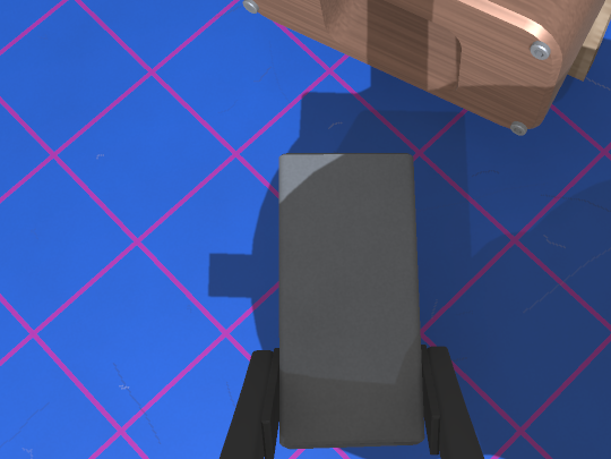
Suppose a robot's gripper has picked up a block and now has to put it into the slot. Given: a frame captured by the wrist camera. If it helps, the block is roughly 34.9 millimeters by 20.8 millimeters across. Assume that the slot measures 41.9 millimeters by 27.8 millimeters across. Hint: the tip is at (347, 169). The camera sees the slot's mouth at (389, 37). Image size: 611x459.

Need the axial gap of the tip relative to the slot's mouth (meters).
0.035 m

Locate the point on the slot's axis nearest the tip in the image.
(327, 143)

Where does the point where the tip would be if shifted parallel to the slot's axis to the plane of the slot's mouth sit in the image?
(405, 67)

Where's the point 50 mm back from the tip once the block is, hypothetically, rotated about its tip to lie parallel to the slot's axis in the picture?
(255, 328)

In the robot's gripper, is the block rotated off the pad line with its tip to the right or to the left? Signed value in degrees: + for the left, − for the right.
0

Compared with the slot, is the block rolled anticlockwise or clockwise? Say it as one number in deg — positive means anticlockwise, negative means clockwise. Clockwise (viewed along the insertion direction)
-5

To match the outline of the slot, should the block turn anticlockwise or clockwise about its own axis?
Anticlockwise

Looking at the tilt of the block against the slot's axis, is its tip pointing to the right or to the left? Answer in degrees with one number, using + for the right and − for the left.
-28

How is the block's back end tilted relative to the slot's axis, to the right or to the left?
Right

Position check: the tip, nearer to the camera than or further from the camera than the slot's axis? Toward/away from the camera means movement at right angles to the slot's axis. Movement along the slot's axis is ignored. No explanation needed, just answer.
Further

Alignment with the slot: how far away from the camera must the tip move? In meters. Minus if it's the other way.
-0.008
